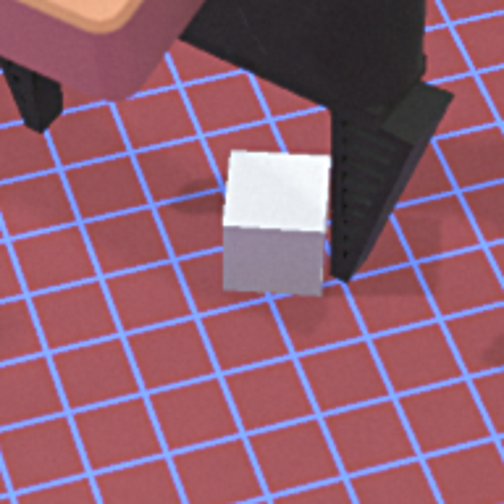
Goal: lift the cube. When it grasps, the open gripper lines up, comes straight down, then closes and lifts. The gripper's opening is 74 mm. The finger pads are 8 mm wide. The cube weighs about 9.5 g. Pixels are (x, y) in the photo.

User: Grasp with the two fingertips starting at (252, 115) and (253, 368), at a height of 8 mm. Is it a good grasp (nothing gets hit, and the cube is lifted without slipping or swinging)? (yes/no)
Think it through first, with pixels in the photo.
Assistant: Way in: clear.
The fingers overlap it by 14 mm from their tips.
Width at the pads: 22 mm
Once gripped, the pads press on it head-on.
Weight: about 9.5 g
Center of mass: (276, 223), 5 mm horizontally from the middle of where it's gripped
The pads can hold that.
Answer: yes
